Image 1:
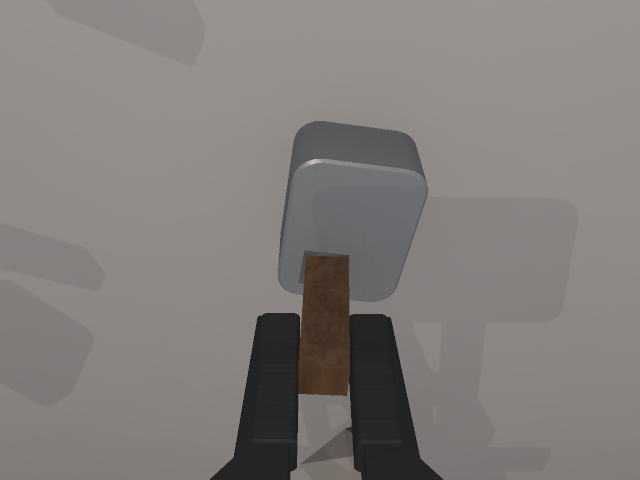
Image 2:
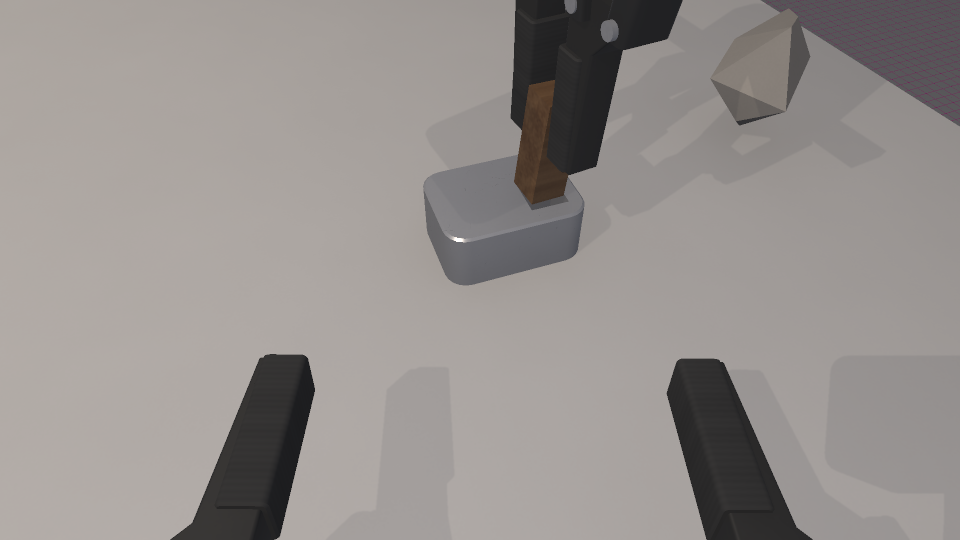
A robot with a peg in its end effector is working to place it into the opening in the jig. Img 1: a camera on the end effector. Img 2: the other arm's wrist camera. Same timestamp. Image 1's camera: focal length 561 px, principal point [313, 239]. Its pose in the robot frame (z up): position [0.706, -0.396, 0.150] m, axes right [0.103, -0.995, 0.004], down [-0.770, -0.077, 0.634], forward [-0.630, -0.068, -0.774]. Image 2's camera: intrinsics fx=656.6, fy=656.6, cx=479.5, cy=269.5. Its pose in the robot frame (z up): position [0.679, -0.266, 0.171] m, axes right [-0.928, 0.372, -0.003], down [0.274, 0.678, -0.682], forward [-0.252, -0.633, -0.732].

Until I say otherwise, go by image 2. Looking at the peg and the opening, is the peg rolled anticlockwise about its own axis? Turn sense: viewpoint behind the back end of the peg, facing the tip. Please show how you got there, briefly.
Across its tip, its midline runs from [522, 193] to [554, 184]
Matched to the opening, that would run from [521, 191] to [555, 186]
So it's rolled about 8° anticlockwise
Answer: Yes
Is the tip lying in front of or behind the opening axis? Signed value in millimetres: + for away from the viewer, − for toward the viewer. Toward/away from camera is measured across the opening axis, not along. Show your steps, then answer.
Image 2: tip at [538, 188], opening at [542, 193]
Image 1: tip at [326, 271], opening at [323, 269]
Let g be the gap along the axis, d the offset away from image 2's camera, and s the offset to the right in image 2
s ≈ -1.4 mm
In image 2 it looks 1.4 mm out along the axis: 0.76 g + 0.65 d = 1.4
In image 1 it looks 0.9 mm across the axis (right is positive): 0.81 d - 0.59 s = 0.9
Solving: g = 1.8 mm, d = 0.1 mm
Answer: 0.1
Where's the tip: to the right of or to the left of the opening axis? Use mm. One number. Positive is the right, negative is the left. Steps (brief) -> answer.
Tip at [538, 188], opening at [542, 193]
Gap along the axis ≈ 1.8 mm
Pushed straight in, it lands at [538, 193]
Its miss has a component of 4.4 px to the left
Scale that way ≈ 3.1 px/mm
Offset = 4.4 / 3.1 = 1.4 mm
Answer: -1.4
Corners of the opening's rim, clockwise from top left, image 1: [304, 250], [349, 255], [341, 288], [298, 283]
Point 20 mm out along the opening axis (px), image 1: [324, 322]
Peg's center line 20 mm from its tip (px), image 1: [325, 328]
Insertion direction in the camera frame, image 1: [0.00, -0.63, 0.77]
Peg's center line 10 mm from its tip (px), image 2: [543, 164]
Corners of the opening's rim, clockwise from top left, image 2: [517, 185], [552, 177], [568, 201], [531, 210]
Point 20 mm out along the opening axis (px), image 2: [547, 142]
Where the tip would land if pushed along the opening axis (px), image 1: [326, 266]
